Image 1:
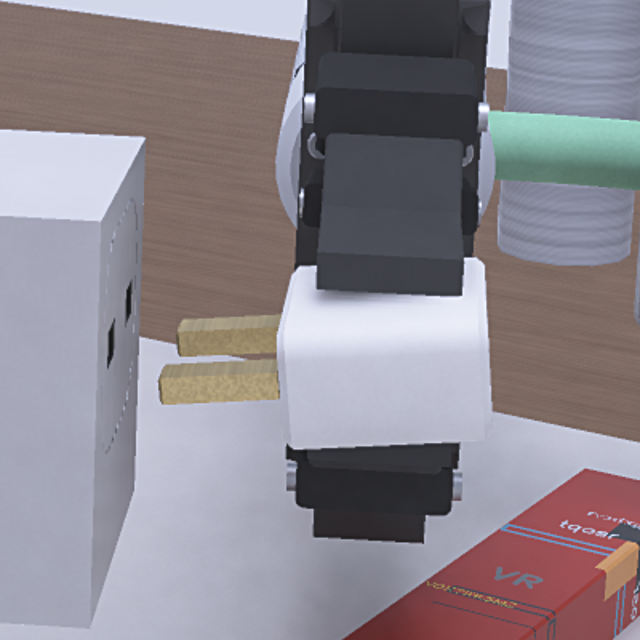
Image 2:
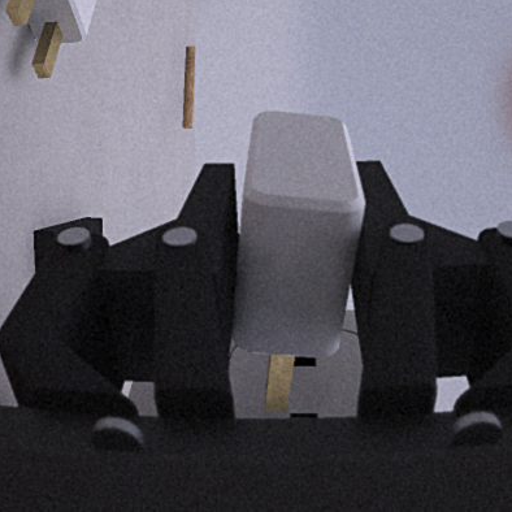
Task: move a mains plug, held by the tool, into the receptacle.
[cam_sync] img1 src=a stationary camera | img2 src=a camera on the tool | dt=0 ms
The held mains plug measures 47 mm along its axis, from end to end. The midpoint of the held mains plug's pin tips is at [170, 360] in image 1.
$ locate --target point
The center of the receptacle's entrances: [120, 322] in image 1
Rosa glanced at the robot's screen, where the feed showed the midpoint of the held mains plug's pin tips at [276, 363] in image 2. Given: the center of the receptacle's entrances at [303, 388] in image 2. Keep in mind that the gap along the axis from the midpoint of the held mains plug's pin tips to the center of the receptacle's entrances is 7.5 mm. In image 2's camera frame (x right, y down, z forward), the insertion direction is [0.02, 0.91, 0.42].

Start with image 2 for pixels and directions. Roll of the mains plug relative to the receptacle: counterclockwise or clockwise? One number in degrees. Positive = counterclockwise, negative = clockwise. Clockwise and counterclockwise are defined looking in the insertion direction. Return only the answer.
1
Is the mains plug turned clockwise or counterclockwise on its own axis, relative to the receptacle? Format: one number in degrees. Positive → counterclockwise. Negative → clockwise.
1
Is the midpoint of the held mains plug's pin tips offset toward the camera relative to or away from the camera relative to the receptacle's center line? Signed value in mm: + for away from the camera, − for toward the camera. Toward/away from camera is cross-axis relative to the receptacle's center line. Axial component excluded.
0.0
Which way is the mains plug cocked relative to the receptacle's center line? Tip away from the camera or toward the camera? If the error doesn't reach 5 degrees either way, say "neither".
neither
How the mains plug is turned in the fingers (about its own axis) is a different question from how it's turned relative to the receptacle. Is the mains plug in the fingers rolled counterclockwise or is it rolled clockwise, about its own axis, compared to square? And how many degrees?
0 degrees
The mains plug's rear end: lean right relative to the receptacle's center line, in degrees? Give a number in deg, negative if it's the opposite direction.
7
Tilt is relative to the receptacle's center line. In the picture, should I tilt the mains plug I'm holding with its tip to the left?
No
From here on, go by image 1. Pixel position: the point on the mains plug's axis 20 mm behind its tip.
[305, 354]
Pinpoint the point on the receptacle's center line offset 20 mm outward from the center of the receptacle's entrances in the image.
[256, 330]
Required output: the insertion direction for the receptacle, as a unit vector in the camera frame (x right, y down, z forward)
[-1.00, -0.06, 0.04]
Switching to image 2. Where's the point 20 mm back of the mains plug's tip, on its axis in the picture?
[286, 282]
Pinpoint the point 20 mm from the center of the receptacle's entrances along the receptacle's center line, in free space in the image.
[303, 314]
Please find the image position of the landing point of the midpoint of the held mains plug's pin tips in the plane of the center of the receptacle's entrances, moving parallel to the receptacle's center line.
[277, 389]
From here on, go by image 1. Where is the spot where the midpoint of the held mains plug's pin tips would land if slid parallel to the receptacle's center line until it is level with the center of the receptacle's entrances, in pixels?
[119, 357]
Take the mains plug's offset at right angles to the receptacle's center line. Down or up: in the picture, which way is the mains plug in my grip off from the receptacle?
down
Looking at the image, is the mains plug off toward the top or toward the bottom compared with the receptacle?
It's off toward the bottom of the image.
